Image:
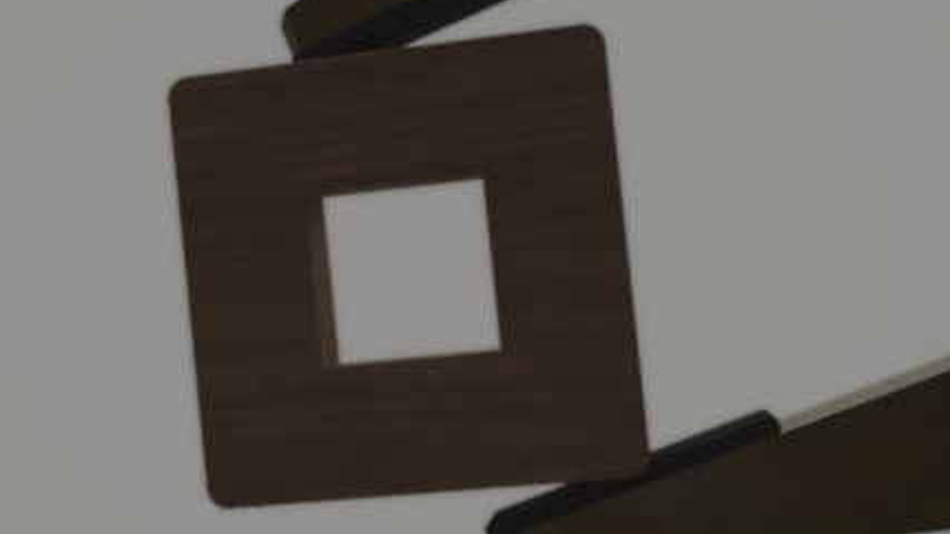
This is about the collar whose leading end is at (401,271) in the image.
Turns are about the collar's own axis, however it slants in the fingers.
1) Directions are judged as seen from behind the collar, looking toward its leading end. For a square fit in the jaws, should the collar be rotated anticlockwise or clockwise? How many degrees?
16.6° clockwise
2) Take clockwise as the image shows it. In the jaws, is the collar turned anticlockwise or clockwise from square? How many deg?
16.6° clockwise
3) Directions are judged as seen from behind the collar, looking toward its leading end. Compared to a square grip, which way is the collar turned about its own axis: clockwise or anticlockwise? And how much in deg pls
16.6° anticlockwise
